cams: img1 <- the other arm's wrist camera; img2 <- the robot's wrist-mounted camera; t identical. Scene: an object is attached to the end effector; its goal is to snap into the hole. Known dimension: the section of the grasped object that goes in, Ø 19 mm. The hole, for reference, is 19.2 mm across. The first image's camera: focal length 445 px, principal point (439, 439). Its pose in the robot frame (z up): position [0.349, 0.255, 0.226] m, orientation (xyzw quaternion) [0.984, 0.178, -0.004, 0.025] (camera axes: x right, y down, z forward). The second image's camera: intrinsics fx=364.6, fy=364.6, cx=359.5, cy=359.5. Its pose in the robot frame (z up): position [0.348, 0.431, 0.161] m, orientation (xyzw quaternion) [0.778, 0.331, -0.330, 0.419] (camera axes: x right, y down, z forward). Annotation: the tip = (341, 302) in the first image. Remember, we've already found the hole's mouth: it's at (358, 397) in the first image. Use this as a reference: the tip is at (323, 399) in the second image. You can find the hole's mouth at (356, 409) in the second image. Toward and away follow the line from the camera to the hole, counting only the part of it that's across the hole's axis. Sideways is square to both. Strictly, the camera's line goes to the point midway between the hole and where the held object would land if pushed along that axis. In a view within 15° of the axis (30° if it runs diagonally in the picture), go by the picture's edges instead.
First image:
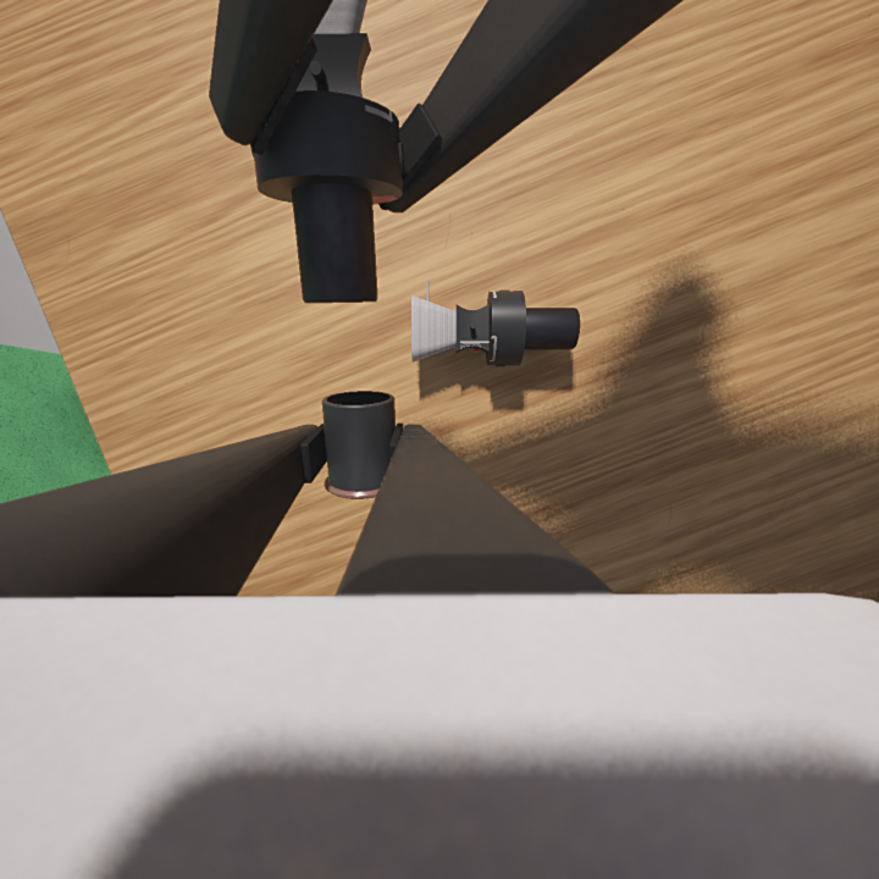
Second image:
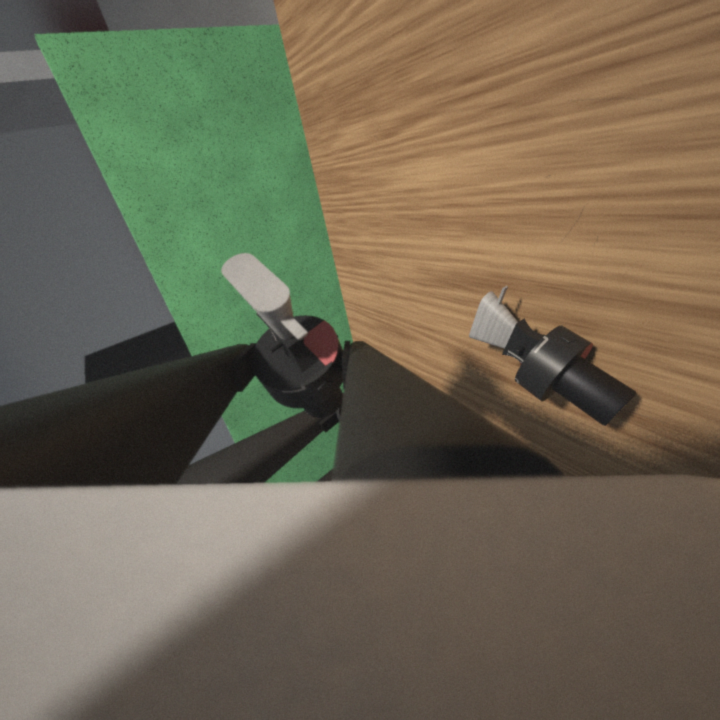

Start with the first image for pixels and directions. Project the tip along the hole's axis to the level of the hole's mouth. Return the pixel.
(348, 408)

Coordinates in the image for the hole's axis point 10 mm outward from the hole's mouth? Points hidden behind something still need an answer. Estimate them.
(356, 364)

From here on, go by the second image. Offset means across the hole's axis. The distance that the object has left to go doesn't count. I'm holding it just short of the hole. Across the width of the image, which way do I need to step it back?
To the right.

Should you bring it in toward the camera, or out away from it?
Out away from it

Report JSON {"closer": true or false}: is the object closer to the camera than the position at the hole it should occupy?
{"closer": true}

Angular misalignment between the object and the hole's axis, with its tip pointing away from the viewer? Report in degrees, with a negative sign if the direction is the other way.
-1

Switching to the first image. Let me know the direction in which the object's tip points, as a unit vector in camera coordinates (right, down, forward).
[0.02, 0.95, 0.30]

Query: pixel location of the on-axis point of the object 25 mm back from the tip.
(332, 193)

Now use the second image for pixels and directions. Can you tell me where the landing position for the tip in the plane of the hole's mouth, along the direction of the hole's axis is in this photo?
(337, 423)

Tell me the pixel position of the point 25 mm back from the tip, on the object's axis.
(306, 370)

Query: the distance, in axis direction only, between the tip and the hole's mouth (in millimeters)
28 mm
